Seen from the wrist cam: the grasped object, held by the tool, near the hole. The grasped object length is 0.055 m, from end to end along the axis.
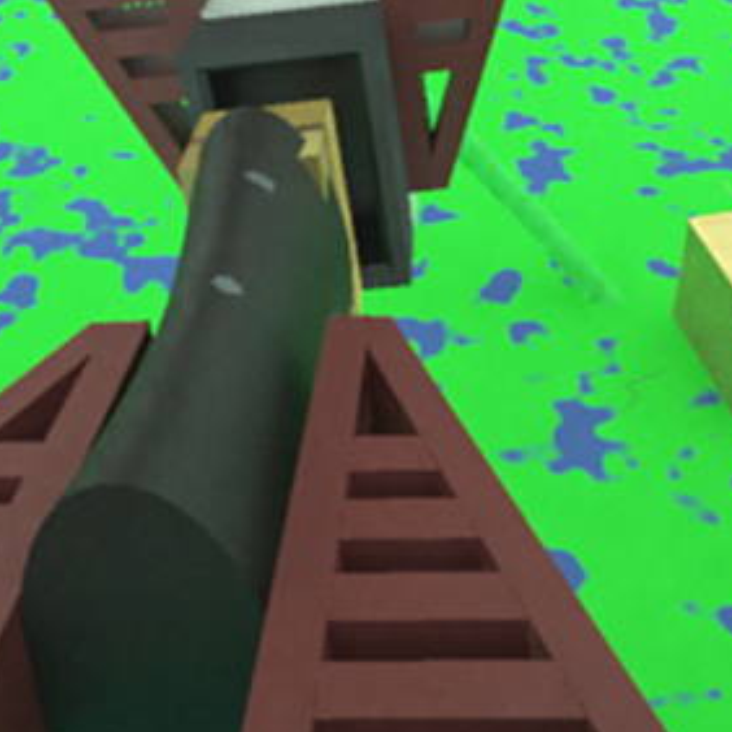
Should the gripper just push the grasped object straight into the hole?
Yes. It's lined up and straight, so slide it straight in.

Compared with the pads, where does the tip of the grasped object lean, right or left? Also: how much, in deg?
1° left

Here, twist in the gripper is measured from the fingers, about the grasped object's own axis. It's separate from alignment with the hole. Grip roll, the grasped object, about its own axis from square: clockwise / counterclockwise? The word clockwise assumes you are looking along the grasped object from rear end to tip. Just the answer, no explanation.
counterclockwise

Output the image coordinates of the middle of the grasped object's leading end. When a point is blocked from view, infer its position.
(286, 200)

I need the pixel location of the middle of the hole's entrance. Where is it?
(297, 175)

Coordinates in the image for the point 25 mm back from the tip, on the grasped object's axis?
(247, 355)

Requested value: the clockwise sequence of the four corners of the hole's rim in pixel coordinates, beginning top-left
(205, 76), (352, 60), (385, 268), (247, 281)

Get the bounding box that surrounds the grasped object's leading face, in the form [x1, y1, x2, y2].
[209, 100, 359, 293]

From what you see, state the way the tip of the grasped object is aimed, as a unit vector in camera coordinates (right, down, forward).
[0.02, -0.36, 0.93]

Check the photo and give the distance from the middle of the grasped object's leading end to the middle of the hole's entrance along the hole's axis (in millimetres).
5.5

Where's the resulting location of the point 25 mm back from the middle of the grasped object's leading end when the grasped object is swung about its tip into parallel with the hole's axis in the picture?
(244, 356)

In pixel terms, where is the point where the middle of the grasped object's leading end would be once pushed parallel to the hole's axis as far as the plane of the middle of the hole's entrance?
(293, 174)

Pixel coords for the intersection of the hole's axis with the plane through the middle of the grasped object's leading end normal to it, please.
(291, 201)
